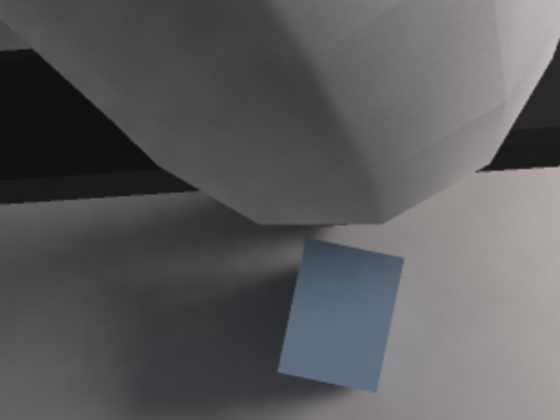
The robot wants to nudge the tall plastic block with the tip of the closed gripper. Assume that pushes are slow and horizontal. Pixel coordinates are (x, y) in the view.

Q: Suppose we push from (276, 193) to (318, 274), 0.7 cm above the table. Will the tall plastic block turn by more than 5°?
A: No

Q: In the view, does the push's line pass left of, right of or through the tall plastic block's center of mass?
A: Through it

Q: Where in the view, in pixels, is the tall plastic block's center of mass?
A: (341, 319)

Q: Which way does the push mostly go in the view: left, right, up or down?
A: down
